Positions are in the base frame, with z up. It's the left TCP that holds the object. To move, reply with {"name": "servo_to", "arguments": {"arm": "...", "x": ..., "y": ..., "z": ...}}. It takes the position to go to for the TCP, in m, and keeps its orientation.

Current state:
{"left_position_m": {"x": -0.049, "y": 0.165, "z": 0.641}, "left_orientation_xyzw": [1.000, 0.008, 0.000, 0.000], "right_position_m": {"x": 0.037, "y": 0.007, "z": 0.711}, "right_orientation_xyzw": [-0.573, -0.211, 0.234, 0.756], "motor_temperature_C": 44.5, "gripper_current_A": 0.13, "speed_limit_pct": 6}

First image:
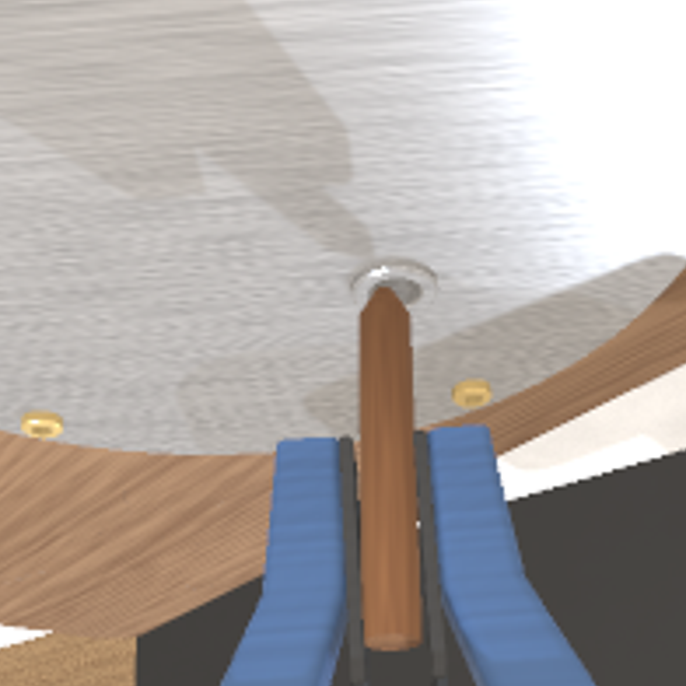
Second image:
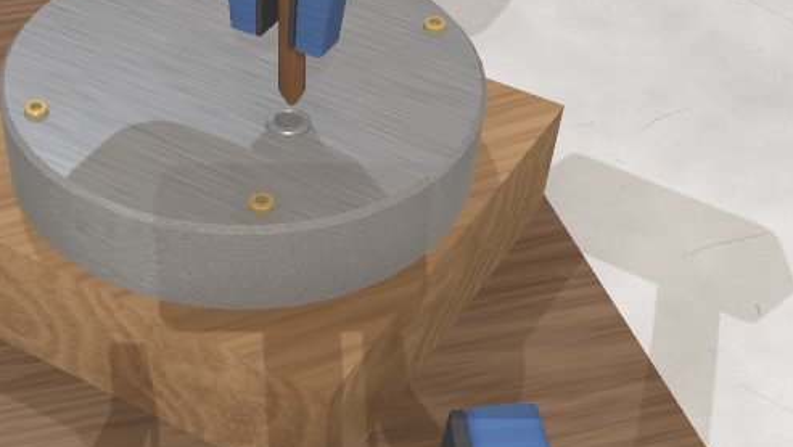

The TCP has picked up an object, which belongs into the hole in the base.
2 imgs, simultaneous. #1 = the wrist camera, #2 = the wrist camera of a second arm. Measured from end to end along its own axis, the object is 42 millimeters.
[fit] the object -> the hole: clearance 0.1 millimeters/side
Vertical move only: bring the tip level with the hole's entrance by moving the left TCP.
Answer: {"name": "servo_to", "arguments": {"arm": "left", "x": -0.049, "y": 0.165, "z": 0.639}}
